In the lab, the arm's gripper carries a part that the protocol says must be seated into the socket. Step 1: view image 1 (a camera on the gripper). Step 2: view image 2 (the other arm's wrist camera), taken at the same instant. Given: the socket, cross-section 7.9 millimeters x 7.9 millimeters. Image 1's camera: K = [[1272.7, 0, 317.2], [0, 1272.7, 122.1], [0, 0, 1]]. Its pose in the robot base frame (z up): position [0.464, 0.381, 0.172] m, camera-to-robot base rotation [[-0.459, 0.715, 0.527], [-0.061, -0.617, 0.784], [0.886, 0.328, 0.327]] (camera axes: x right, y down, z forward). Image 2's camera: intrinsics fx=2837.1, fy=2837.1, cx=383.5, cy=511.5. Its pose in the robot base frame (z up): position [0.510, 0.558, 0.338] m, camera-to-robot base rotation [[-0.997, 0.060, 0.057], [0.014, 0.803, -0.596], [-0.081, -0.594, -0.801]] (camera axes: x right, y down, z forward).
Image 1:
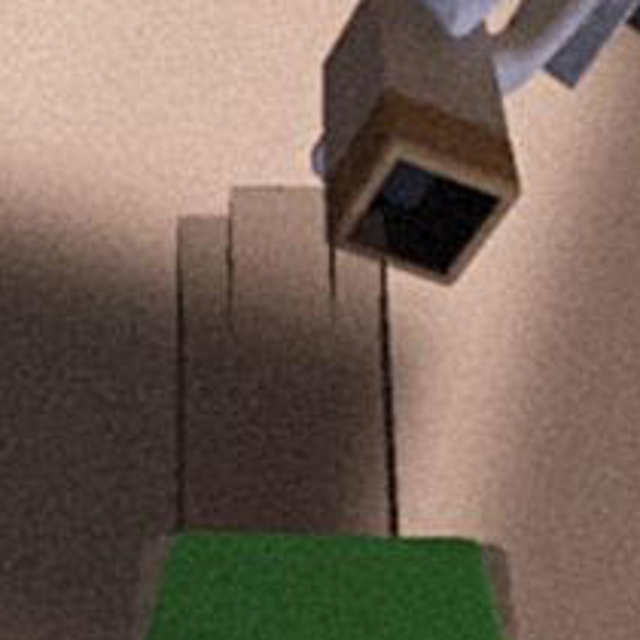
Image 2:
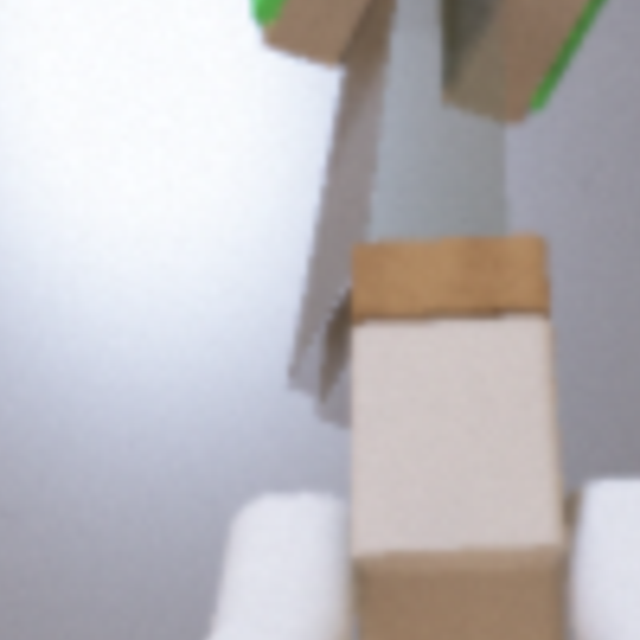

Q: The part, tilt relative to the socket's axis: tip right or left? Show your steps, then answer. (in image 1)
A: Tip at x=280, y=223
20 mm back along its center line: x=284, y=428
If it were straight, that would be at x=275, y=443
The difference has a component of 11.0 px right
At about 16.74 px/mm, that's 11.0 / 16.74 = 0.7 mm
Its rear end leans asin(0.7 / 20) = 2° that way, so its tip points left
=> left

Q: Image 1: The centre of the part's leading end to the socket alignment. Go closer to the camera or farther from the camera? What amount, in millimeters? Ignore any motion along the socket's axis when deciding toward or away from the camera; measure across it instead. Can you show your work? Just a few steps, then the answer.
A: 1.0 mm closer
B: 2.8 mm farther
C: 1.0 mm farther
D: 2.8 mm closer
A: Image 1: tip at x=280, y=223, socket at x=422, y=219
Image 2: tip at x=389, y=403, socket at x=451, y=301
Let g be the gap along the axis, d the offset away from image 1's camera, and s the offset to the right in image 1
s ≈ -10.4 mm
In image 1 it looks -0.8 mm out along the axis: 0.66 g + 0.75 d + 0.06 s = -0.8
In image 2 it looks -4.0 mm across the axis (right is positive): -0.88 d + 0.47 s = -4.0
Solving: g = 0.9 mm, d = -1.0 mm
=> C

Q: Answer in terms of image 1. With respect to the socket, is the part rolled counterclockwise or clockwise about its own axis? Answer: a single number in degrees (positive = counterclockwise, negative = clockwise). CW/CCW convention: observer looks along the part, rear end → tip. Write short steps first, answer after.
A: Across its tip, its midline runs from x=231, y=224 to x=328, y=222
Matched to the socket, that would run from x=235, y=207 to x=324, y=239
So it's rolled about 25° counterclockwise
=> 25

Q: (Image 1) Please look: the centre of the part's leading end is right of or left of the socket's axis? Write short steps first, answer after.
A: Tip at x=280, y=223, socket at x=422, y=219
Gap along the axis ≈ 0.9 mm
Pushed straight in, it lands at x=280, y=215
Its miss has a component of 141.8 px left
Scale that way ≈ 13.65 px/mm
Offset = 141.8 / 13.65 = 10.4 mm
=> left
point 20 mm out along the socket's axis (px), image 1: x=447, y=436
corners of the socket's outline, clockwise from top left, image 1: x=400, y=163, x=496, y=200, x=443, y=272, x=350, y=238
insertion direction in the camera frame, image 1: [-0.01, -0.60, 0.80]
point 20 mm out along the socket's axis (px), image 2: x=443, y=73
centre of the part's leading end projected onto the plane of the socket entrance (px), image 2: x=390, y=414

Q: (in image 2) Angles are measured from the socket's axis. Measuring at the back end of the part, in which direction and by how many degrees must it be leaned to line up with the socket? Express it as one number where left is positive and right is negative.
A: +4°

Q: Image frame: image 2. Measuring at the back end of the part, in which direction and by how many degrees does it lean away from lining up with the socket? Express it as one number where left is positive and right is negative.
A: -4°
